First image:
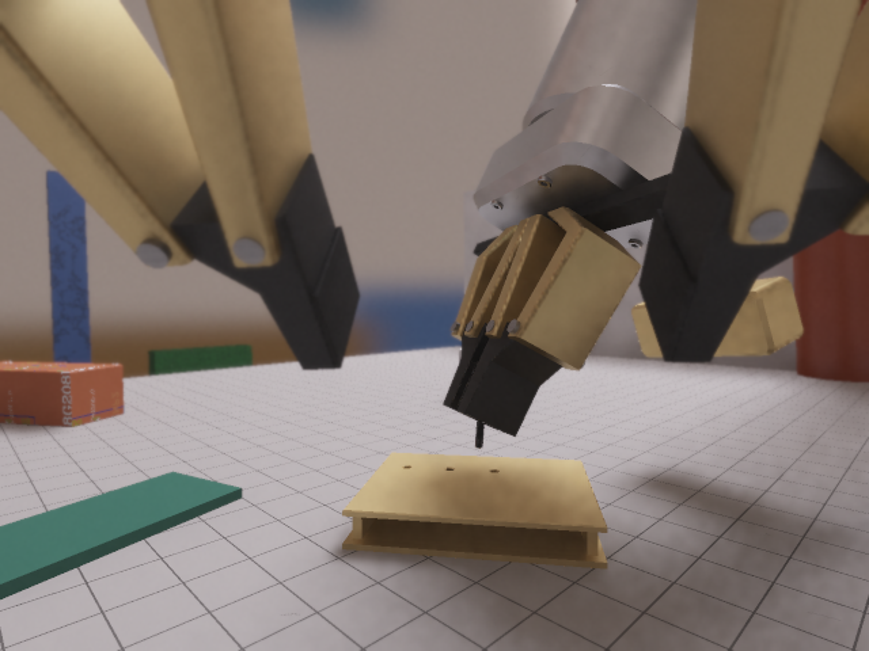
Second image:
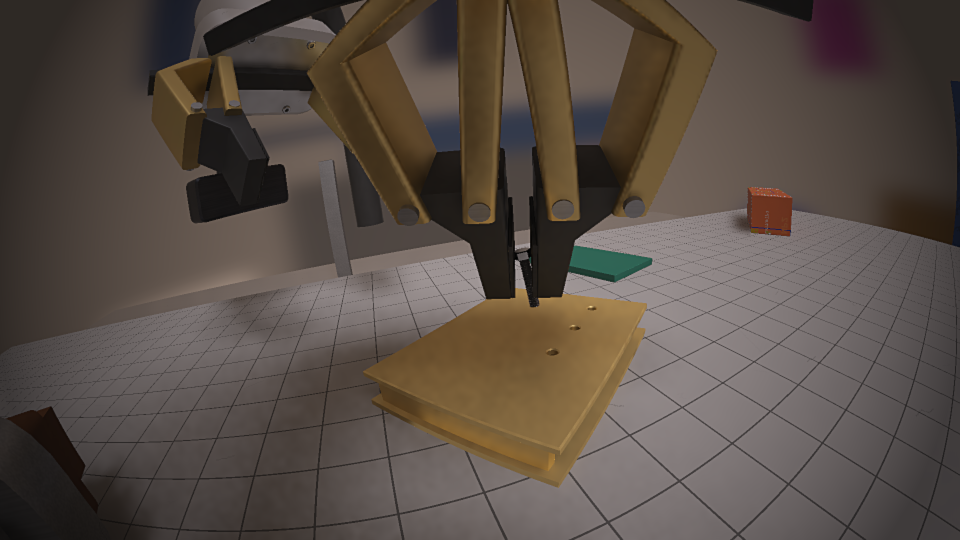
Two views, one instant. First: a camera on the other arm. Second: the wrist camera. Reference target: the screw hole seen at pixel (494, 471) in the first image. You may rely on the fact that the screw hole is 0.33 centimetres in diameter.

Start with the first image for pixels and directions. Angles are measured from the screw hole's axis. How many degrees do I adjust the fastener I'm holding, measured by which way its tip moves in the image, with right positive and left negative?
4°
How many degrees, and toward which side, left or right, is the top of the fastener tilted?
4 degrees, right
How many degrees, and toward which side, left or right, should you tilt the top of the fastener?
4 degrees, left
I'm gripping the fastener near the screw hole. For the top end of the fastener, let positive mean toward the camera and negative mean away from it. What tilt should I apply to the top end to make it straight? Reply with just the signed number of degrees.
-8
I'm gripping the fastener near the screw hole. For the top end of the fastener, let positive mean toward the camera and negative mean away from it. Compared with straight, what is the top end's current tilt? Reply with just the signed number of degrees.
8
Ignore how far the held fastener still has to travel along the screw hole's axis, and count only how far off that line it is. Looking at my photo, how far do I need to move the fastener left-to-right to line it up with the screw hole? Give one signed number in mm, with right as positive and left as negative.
+5.5 mm
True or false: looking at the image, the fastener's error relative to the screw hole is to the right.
False
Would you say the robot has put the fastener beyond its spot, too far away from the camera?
No
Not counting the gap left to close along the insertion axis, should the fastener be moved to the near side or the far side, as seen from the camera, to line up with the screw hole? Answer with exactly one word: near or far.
far
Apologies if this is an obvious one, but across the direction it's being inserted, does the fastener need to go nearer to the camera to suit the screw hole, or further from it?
further
